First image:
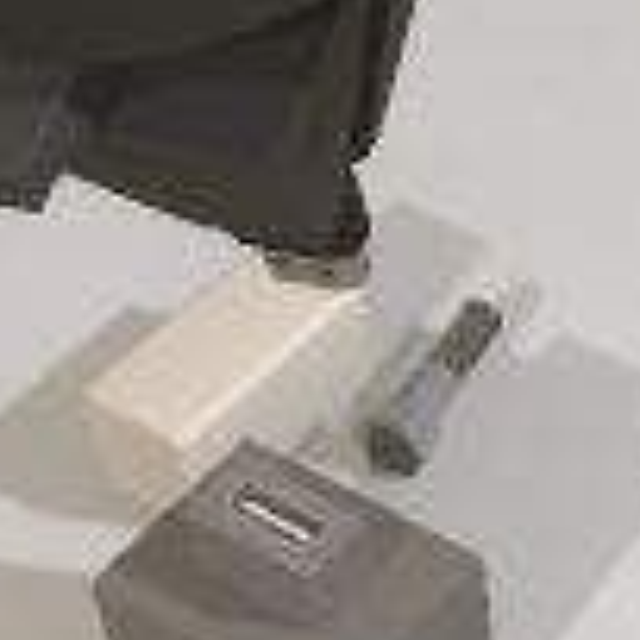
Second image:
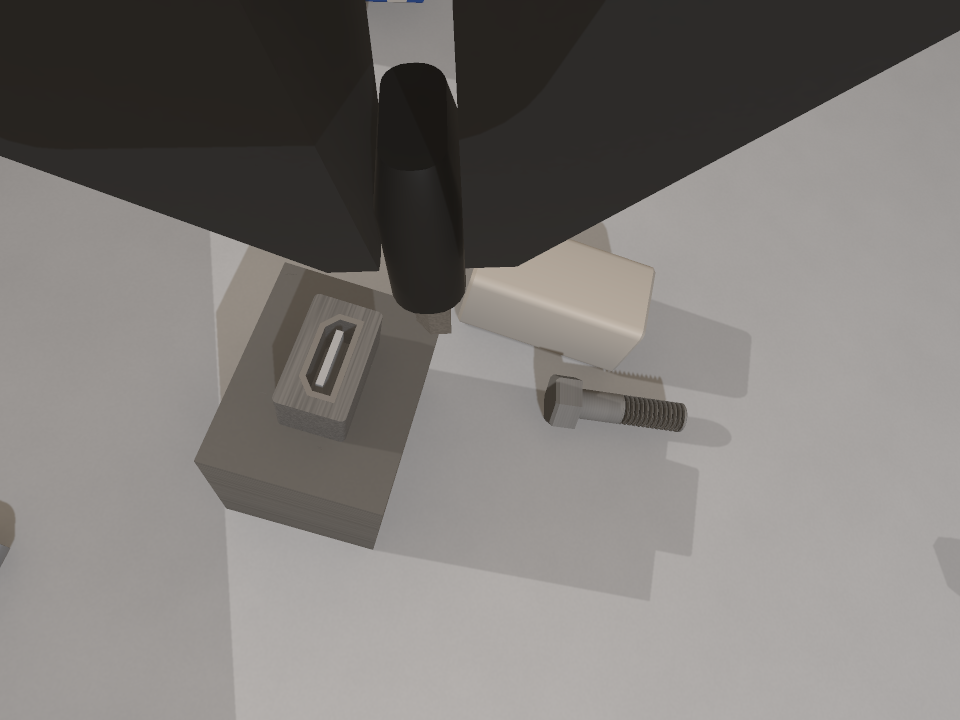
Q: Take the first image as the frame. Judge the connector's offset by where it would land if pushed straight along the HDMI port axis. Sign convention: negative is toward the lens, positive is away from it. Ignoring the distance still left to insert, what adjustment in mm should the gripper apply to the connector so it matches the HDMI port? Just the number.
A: -9.7

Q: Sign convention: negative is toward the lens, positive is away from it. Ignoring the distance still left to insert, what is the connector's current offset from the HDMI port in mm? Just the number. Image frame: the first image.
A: 9.7

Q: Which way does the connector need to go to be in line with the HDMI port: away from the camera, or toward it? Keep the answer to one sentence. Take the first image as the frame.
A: It needs to go toward the camera.

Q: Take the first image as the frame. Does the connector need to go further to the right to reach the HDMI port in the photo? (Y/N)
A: N

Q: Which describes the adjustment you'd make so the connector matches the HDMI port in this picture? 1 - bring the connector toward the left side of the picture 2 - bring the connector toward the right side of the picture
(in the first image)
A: 1

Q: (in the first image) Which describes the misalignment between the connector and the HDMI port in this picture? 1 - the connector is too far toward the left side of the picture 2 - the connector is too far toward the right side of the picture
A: 2

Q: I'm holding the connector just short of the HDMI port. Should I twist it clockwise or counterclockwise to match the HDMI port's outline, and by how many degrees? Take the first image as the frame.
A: Clockwise, 16 degrees.

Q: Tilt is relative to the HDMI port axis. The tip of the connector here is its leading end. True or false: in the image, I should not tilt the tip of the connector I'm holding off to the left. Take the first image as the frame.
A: False

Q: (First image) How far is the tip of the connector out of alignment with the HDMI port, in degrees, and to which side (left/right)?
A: 7 degrees, right

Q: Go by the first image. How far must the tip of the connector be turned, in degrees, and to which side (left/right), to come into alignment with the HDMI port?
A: 7 degrees, left

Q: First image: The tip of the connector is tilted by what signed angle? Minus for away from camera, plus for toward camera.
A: -8°

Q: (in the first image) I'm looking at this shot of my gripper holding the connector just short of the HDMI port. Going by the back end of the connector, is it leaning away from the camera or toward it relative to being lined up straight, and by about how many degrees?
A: Toward the camera, 8°

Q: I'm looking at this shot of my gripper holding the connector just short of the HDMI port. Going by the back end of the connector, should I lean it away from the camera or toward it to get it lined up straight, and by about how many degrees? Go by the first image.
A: Away from the camera, 8°
